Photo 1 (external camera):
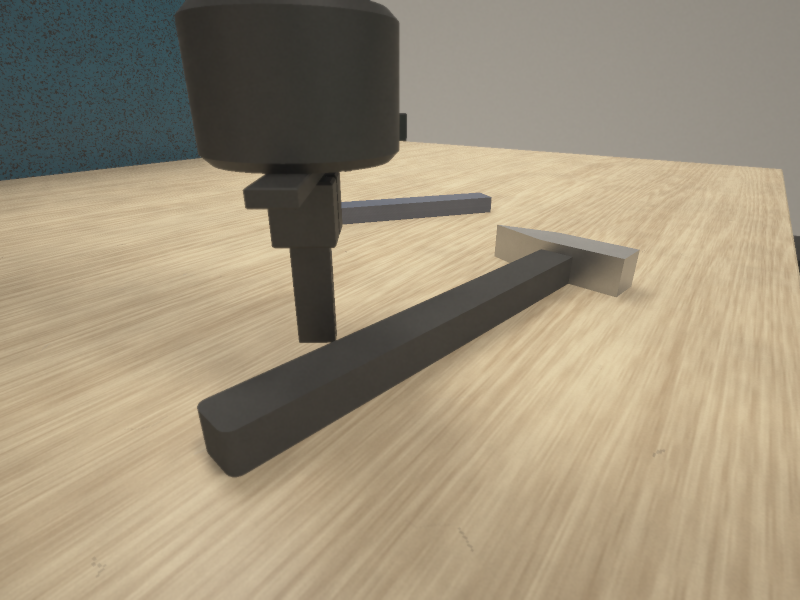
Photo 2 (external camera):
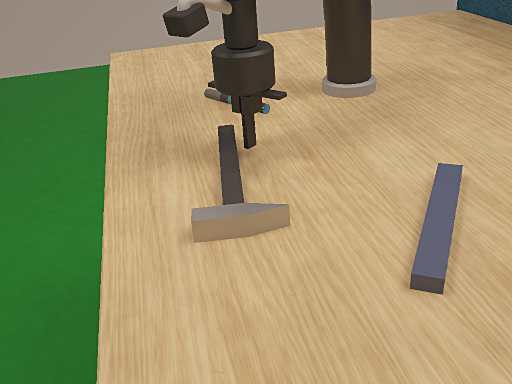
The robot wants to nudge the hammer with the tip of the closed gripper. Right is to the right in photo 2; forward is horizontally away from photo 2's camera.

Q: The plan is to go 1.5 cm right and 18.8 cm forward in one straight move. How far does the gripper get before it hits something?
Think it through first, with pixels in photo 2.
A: Path of the gripper's tip: (250, 146) to (261, 98)
Height above the table: 1.1 cm to 1.1 cm
After 13.6 cm, a finger hits the marker at (263, 108).
Answer: About 13.6 cm
